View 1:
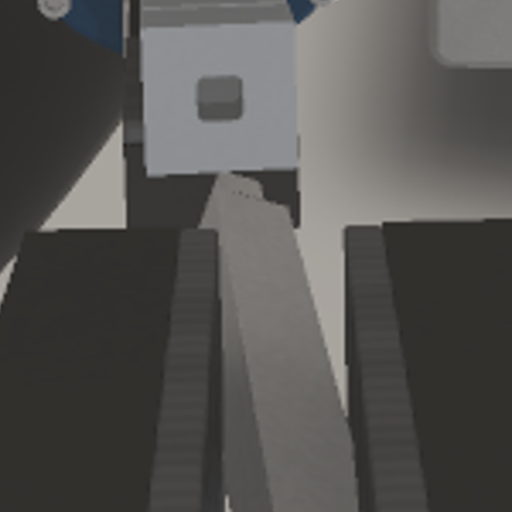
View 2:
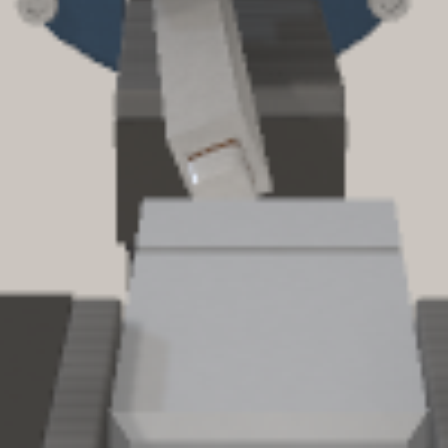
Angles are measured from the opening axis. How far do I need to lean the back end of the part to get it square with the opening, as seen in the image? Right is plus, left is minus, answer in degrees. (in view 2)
5°

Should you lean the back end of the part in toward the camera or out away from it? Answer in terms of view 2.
away

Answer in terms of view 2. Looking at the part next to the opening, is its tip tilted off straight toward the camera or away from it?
Its tip is tilted off away from the camera.

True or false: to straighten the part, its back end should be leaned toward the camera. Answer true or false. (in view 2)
false

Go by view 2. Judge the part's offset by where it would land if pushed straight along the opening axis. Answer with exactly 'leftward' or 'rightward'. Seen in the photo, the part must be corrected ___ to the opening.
rightward

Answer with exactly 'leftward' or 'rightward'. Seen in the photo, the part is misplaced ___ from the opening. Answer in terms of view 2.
leftward

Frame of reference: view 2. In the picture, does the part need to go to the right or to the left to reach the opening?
It needs to go to the right.
